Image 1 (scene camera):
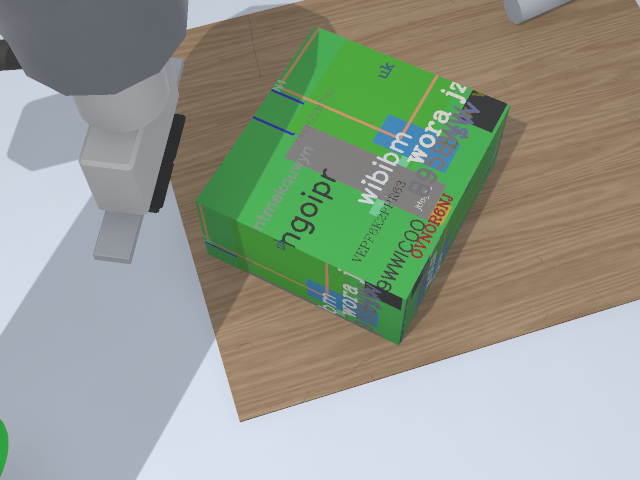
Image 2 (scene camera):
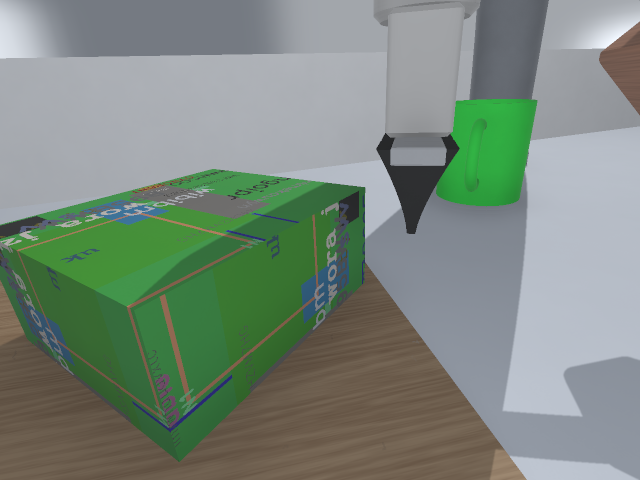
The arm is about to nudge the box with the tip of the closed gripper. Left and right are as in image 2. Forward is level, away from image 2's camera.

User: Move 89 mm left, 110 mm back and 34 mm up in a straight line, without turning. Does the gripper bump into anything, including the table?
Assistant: No.
